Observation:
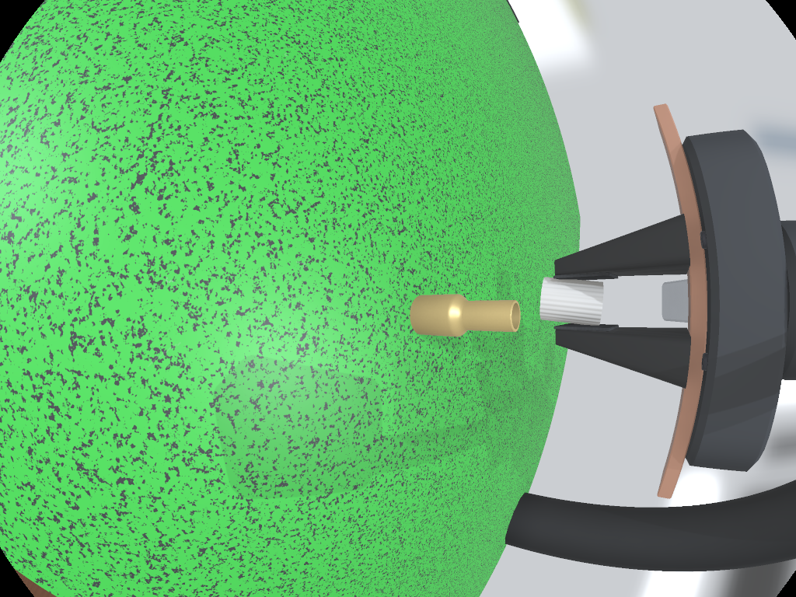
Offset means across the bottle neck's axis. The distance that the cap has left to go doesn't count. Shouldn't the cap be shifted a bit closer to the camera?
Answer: Yes
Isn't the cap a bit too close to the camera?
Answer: No
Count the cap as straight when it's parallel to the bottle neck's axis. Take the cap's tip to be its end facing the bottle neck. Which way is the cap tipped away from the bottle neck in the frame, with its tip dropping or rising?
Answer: rising
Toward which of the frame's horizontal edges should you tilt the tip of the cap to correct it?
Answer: Toward the bottom edge
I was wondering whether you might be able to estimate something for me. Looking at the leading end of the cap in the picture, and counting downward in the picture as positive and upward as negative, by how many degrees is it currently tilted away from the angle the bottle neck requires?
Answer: -6°
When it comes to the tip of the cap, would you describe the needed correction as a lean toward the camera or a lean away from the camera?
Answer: Away
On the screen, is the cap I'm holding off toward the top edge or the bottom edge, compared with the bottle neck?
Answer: top
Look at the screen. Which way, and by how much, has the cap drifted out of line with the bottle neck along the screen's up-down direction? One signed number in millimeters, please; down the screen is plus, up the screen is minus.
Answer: -7 mm
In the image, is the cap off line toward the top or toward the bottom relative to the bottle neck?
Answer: Toward the top
